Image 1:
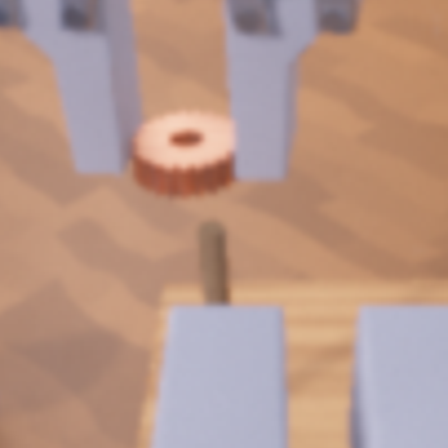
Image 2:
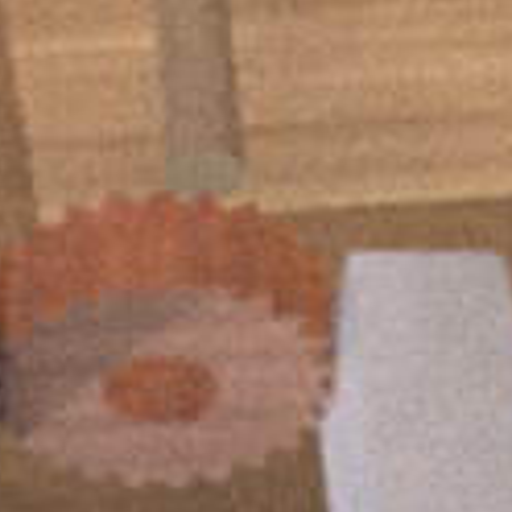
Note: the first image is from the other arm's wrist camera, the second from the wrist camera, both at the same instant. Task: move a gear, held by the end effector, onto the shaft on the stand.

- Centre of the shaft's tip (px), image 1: (211, 228)
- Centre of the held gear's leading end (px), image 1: (188, 169)
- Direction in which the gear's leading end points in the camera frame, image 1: [0.06, 0.90, 0.43]
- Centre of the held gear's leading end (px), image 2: (156, 297)
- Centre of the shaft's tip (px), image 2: (205, 175)
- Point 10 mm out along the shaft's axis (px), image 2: (214, 293)
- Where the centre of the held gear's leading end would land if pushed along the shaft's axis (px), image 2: (148, 154)
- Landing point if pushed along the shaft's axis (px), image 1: (193, 220)
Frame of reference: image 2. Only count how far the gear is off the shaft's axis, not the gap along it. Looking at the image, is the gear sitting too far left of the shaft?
Yes
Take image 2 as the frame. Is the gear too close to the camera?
Yes.
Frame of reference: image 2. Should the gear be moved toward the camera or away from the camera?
away from the camera
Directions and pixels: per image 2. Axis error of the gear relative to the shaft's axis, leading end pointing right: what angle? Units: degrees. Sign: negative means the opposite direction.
0
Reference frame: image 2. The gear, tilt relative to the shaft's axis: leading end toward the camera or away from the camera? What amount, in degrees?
Away, 1°
